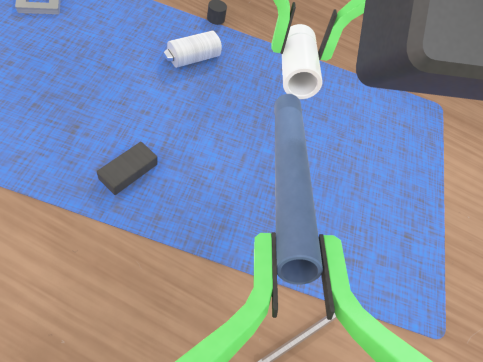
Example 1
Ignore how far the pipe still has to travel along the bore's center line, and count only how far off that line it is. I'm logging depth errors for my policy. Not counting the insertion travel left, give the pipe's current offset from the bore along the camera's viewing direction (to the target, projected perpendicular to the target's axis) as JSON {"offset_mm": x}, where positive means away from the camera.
{"offset_mm": 10.4}
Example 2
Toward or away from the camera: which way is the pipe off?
Away from the camera
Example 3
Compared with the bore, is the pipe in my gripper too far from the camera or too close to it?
It's too far from the camera.
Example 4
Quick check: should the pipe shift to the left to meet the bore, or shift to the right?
It should shift to the right.
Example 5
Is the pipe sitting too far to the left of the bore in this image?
Yes
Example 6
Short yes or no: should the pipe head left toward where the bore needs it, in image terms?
No
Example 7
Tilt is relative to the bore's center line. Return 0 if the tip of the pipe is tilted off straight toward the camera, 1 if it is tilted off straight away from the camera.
1
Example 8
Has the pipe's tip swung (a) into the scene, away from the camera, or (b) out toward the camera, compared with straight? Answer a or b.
a
